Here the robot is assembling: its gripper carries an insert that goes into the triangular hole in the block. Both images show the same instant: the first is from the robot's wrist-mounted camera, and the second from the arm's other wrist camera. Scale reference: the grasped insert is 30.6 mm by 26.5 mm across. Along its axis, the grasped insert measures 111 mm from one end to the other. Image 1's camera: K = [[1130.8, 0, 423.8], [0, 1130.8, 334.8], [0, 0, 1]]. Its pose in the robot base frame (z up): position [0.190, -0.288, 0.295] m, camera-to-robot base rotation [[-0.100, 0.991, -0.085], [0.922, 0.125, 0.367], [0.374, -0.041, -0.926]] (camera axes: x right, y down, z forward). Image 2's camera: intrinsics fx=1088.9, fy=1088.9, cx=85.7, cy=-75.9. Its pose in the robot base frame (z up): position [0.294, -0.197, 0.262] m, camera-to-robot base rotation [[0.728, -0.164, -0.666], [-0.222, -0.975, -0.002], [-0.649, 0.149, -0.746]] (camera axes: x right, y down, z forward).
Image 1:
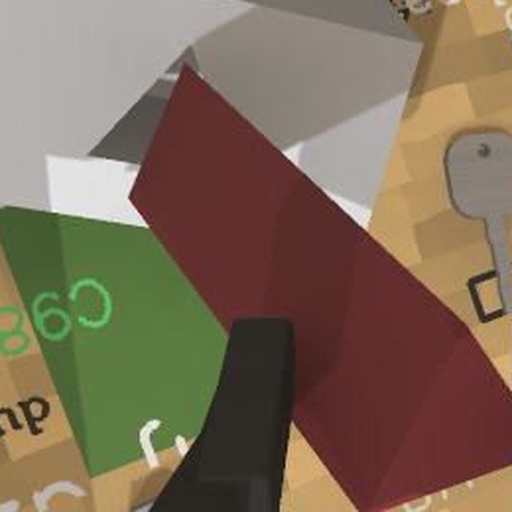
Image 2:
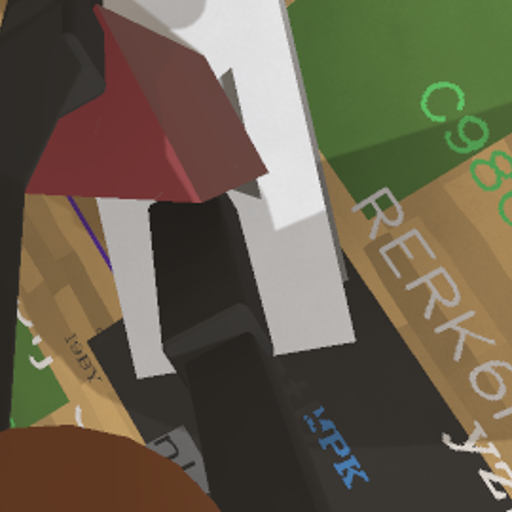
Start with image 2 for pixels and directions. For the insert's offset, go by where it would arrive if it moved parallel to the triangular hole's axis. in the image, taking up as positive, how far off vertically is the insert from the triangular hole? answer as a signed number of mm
+3.7 mm
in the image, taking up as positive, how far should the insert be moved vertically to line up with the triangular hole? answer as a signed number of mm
-3.7 mm
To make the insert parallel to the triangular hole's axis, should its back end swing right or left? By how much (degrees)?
7° right
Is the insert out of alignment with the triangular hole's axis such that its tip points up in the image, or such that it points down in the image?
down
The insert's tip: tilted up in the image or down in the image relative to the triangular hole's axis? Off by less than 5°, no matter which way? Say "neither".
down
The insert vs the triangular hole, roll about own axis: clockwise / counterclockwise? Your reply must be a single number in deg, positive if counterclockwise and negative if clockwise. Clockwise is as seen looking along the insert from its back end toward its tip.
17
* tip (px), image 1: [194, 144]
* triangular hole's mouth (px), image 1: [173, 128]
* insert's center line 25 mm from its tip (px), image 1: [236, 190]
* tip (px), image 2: [203, 131]
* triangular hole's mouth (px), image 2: [207, 140]
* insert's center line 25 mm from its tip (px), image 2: [187, 131]
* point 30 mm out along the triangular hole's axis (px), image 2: [205, 172]
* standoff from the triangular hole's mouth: 6.7 mm
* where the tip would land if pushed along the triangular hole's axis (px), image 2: [204, 125]
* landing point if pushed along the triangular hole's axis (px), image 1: [191, 132]
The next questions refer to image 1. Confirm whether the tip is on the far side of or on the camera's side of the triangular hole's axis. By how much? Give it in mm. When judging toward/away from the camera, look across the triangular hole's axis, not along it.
1.4 mm to the far side
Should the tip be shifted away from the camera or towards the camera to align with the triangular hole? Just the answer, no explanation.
towards
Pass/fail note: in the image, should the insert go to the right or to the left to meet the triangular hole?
To the left
